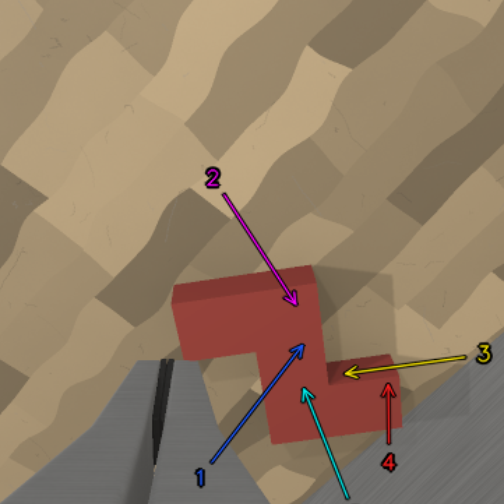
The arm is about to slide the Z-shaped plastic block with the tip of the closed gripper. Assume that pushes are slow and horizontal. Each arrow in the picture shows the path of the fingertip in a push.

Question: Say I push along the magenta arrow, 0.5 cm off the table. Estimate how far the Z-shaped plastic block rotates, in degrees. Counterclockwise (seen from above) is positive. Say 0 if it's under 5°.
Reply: -12
